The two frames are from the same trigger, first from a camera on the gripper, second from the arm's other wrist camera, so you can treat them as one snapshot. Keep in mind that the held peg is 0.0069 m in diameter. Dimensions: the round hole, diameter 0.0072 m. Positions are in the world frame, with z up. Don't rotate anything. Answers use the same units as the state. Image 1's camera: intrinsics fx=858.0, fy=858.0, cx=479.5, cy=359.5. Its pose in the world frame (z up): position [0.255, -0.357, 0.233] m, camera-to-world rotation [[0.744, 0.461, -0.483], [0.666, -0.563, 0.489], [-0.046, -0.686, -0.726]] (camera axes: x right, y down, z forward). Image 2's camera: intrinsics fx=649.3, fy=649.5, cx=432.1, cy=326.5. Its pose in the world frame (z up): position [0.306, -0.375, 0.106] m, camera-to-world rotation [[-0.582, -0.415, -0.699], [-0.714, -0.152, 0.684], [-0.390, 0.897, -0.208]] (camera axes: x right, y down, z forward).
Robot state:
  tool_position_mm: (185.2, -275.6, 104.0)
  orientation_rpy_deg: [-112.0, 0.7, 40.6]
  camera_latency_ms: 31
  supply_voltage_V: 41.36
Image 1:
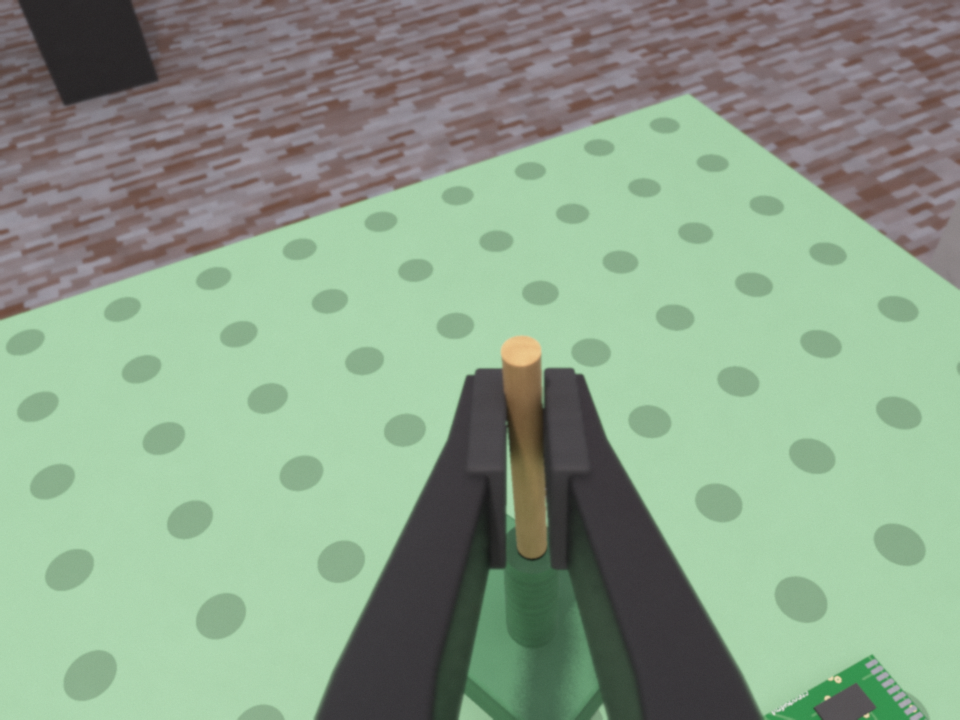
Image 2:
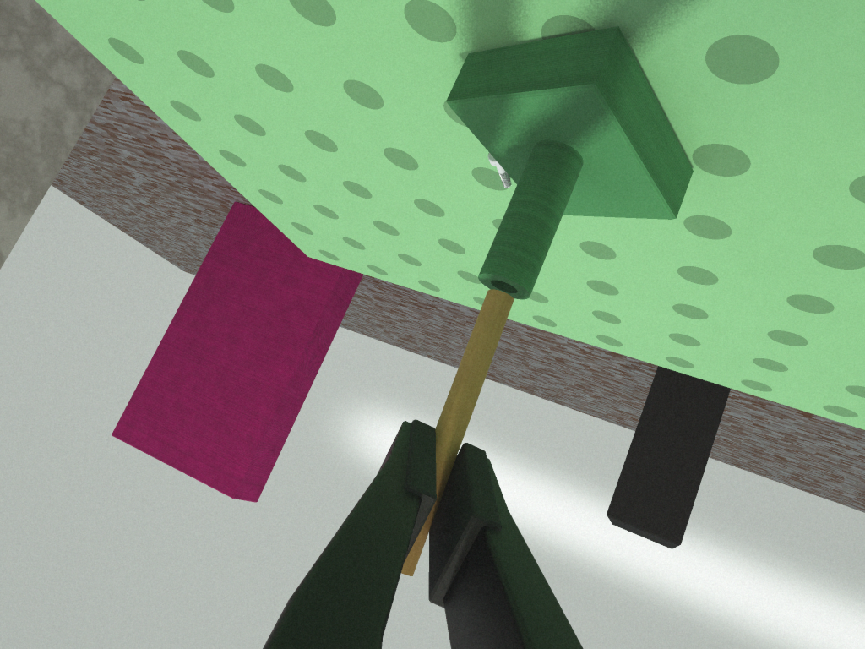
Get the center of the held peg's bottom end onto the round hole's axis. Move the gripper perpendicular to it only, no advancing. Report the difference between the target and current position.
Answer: (-0.7, 0.8, 0.0)
